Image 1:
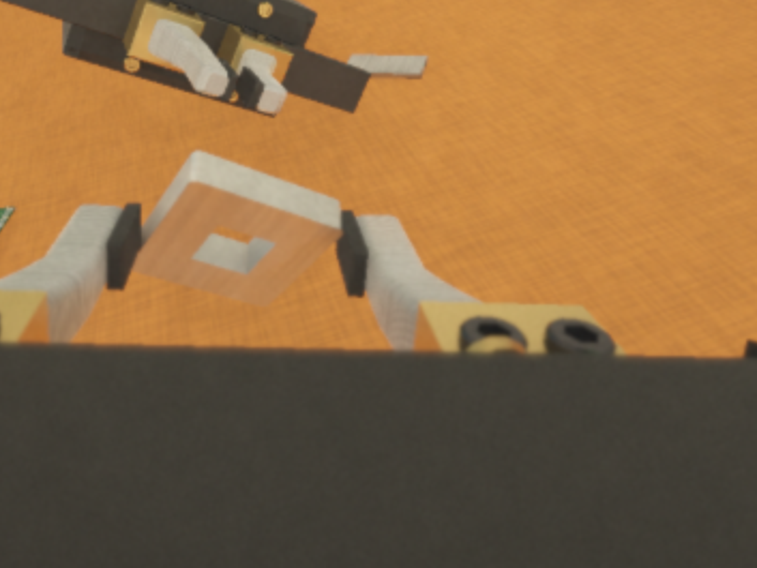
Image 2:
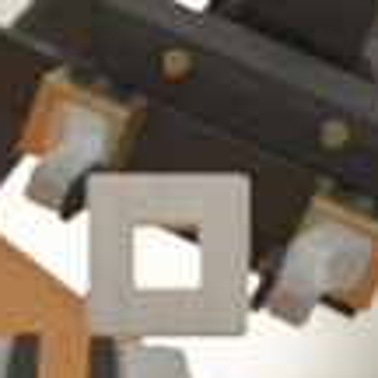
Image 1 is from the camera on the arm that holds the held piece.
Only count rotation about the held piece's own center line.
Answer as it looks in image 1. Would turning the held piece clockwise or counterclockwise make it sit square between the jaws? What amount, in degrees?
25° counterclockwise

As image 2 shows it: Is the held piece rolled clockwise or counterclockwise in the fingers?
counterclockwise

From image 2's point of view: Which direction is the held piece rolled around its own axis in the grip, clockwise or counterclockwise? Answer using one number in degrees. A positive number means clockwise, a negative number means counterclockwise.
-25

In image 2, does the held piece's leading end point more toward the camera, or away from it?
toward
